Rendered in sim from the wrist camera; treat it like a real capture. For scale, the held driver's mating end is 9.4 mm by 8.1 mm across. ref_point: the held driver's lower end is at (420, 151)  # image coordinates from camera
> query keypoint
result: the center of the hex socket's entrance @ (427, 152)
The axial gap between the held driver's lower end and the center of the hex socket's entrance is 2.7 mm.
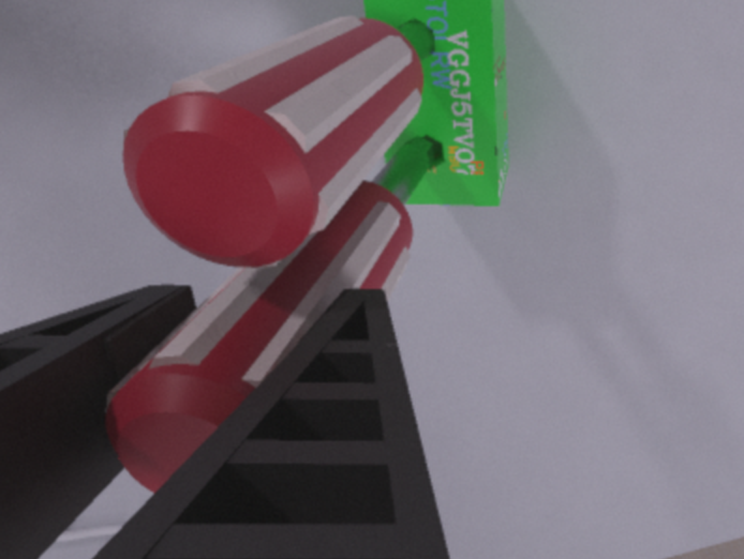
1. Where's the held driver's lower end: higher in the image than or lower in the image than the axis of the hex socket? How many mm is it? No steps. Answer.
1.3 mm higher

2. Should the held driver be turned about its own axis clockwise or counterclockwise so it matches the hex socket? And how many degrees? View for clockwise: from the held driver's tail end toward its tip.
0.0°

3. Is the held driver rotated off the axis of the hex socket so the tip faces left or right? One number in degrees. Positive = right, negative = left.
0.8

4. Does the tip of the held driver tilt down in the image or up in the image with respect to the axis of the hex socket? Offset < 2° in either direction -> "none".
none

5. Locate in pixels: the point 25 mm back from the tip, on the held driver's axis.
(399, 178)

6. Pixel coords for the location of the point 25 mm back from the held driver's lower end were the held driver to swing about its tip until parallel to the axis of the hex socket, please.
(400, 180)

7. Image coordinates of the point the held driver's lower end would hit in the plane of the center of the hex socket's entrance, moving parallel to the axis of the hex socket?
(421, 148)
